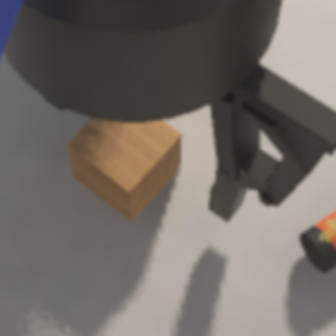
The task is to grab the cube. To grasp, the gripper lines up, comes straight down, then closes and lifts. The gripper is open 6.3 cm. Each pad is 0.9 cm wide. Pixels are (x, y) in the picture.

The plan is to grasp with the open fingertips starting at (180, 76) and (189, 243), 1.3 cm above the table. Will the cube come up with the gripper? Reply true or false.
false
